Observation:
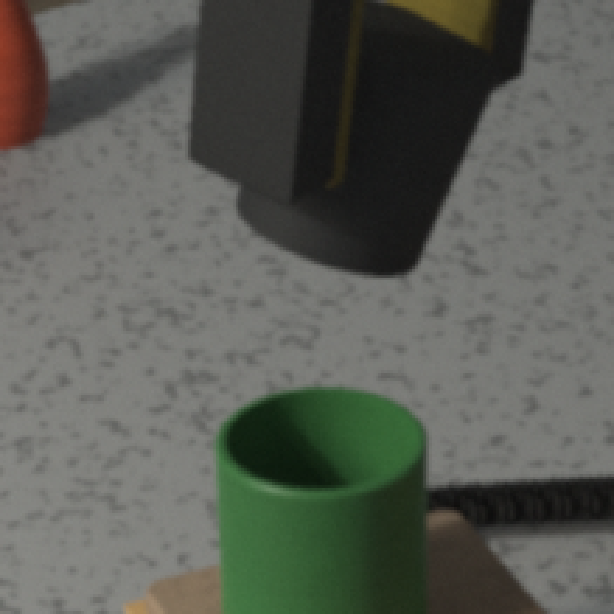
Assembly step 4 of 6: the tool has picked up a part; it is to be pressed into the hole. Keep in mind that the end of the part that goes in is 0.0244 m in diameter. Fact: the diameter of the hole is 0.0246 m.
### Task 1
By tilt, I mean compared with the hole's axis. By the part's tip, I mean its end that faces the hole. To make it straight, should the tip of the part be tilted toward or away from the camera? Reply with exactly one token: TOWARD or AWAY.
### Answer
AWAY
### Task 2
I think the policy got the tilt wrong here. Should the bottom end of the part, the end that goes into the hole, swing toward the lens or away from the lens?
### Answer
away
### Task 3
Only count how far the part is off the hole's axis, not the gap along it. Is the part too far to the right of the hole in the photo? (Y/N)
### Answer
Y
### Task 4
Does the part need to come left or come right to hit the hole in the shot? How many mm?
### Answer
Left, 1 mm
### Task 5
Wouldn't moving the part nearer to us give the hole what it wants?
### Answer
No
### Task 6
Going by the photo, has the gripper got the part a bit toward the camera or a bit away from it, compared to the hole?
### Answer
A bit toward the camera, 9 mm.
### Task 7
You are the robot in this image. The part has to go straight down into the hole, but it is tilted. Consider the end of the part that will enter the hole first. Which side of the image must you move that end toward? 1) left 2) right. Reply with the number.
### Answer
2
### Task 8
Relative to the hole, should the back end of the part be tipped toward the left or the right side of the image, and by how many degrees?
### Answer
Toward the left side, 19 degrees
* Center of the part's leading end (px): [327, 232]
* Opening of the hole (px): [321, 438]
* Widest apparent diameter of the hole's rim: 193 px
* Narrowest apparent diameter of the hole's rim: 99 px
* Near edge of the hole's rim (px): [322, 489]
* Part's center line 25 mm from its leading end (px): [394, 38]
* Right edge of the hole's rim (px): [417, 436]
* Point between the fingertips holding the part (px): [360, 124]
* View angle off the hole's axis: 59°
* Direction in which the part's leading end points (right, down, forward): [-0.33, 0.84, 0.43]
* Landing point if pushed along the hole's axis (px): [332, 475]
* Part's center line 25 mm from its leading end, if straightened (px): [323, 36]
